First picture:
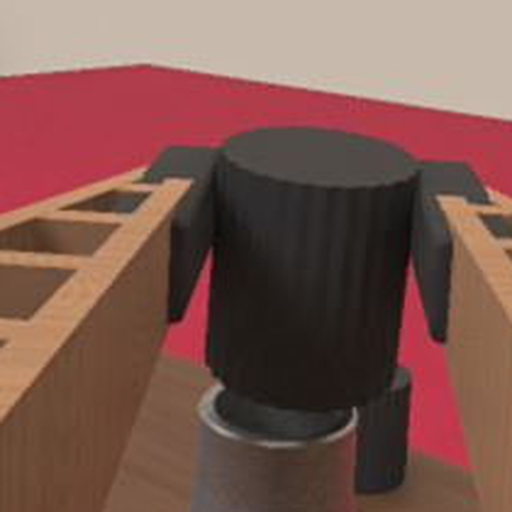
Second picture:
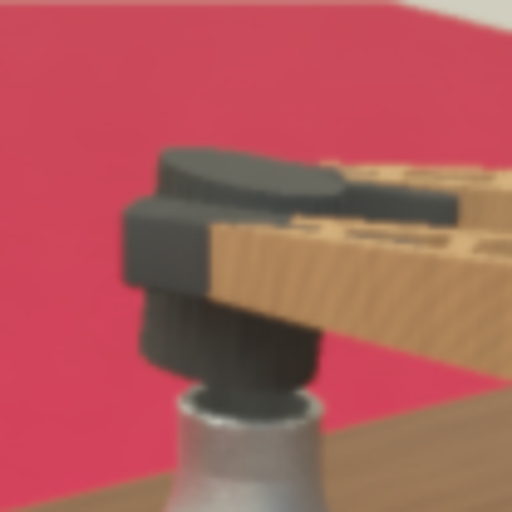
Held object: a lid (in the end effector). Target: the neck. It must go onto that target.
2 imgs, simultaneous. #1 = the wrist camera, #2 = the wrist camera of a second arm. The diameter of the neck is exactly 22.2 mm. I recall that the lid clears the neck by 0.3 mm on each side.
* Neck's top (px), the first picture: (278, 405)
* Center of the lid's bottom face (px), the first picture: (299, 360)
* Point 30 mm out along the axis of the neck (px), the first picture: (288, 195)
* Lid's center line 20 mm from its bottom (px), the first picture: (312, 229)
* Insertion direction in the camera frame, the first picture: [-0.05, 0.99, 0.12]
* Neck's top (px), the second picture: (251, 401)
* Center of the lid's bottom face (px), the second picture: (229, 363)
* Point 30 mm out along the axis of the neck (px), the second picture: (256, 214)
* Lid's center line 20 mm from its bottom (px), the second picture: (244, 240)
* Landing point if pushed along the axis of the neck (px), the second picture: (228, 392)
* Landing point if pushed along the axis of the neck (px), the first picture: (297, 393)
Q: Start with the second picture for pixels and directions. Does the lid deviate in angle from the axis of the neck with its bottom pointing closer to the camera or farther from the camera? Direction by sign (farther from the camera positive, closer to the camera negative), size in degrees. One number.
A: -0.9
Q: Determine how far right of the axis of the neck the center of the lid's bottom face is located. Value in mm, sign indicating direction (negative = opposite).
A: -3.6
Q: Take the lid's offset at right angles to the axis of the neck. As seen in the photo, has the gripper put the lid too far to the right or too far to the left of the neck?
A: It has put it too far to the left.
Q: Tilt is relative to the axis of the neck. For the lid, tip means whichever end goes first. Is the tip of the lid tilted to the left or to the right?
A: The tip is tilted to the left.
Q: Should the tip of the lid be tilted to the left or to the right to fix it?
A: The tip should be tilted to the right.
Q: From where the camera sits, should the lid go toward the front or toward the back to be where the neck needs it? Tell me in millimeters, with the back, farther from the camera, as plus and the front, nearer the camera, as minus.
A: -3.6 mm
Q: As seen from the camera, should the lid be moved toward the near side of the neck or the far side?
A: near
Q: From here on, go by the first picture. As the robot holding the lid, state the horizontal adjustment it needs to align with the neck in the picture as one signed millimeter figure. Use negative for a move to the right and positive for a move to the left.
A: +2.7 mm
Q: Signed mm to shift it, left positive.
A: 2.7 mm
